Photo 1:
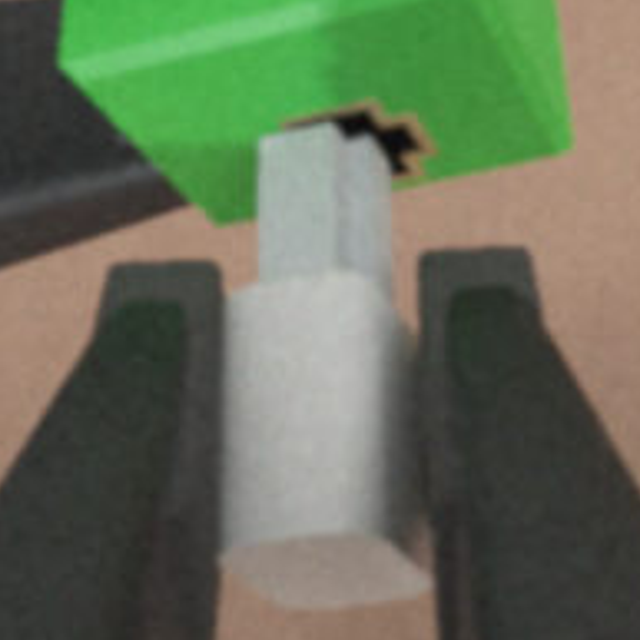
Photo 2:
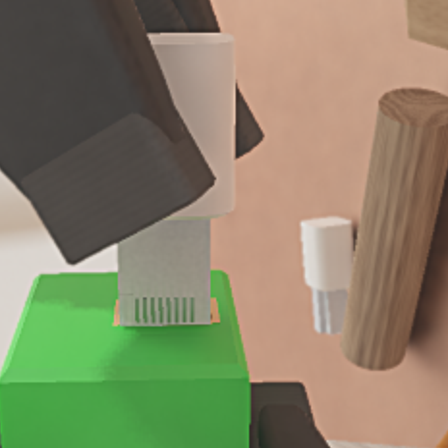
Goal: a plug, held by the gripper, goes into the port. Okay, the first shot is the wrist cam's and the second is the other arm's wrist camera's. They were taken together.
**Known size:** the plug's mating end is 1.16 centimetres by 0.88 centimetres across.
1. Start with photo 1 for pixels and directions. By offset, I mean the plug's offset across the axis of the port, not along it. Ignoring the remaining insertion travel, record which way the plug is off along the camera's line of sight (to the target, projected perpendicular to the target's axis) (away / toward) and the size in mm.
Away, 1 mm

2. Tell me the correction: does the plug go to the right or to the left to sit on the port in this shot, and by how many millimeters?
To the right, 3 millimeters

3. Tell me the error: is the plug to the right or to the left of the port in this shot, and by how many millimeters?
To the left, 3 millimeters

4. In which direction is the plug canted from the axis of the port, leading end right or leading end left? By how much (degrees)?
0°

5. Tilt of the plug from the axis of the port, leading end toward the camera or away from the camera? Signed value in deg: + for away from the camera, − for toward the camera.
0
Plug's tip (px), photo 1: [319, 161]
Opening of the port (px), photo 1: [354, 149]
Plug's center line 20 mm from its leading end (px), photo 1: [323, 375]
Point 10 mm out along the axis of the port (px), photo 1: [357, 251]
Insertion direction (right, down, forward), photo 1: [-0.03, -0.81, 0.58]
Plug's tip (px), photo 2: [165, 316]
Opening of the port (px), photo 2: [166, 311]
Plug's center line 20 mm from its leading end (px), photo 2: [162, 167]
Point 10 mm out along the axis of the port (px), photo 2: [165, 240]
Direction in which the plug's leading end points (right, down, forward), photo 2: [0.02, 0.94, 0.33]
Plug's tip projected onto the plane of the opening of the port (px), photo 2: [165, 320]
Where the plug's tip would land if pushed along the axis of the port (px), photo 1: [319, 155]
